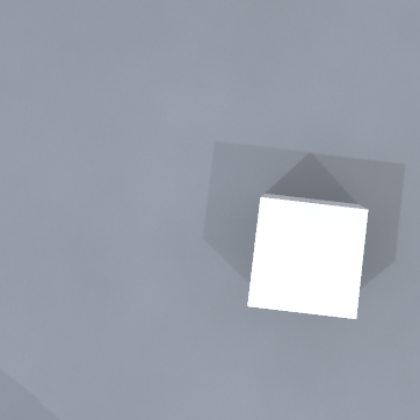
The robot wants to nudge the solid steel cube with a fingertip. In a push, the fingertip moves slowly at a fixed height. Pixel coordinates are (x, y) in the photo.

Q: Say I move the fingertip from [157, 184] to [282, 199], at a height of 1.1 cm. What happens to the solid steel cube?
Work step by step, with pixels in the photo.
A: In the photo, it goes mostly right.
The center of mass is at [306, 251].
The push's line passes above the center of mass.
Pushing right, above the center of mass, turns it clockwise.
Answer: It slides, and turns clockwise by about 20° (seen from above).
